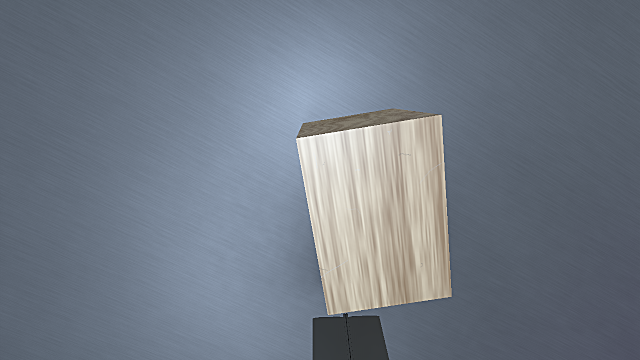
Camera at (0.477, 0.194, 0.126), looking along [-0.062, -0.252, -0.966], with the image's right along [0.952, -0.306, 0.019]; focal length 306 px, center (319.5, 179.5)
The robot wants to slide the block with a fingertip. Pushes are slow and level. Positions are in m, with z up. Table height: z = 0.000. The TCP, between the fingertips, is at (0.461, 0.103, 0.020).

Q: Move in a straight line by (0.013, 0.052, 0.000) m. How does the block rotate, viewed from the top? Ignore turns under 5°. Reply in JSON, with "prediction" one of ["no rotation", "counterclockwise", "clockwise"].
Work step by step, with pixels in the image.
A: The push goes from (345, 326) to (338, 203).
In the image, it goes mostly up.
The center of mass is at (365, 196). Projected to the push's height, it's at (363, 192).
The push's line passes left of the center of mass.
Pushing up, left of the center of mass, turns it clockwise.
Answer: {"prediction": "clockwise"}
